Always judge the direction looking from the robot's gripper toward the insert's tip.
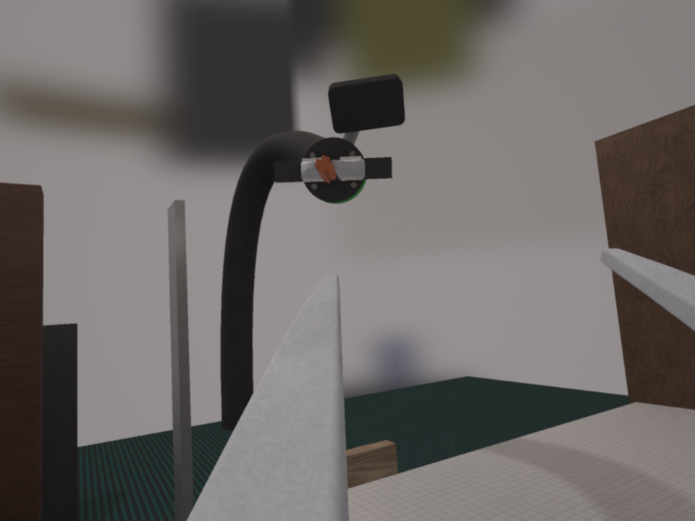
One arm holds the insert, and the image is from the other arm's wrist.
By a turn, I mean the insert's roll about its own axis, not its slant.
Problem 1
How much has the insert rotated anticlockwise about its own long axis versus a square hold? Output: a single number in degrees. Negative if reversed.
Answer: 19
